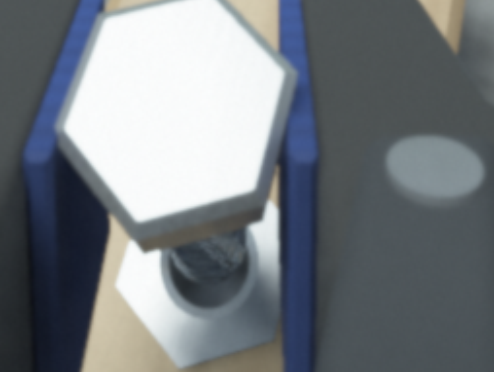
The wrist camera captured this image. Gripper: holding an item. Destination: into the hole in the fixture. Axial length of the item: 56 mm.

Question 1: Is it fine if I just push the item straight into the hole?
Yes. It's lined up and straight, so slide it straight in.
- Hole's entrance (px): [208, 259]
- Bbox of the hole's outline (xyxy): [167, 213, 249, 307]
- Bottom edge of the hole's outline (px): [207, 308]
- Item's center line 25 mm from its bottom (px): [199, 199]
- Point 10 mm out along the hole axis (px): [205, 247]

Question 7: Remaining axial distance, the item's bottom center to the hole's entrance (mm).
Hard to tell from nearly end-on: about 1 to 15 mm. A look from the side would help.
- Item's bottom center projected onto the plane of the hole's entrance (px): [212, 254]
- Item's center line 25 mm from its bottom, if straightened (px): [199, 199]
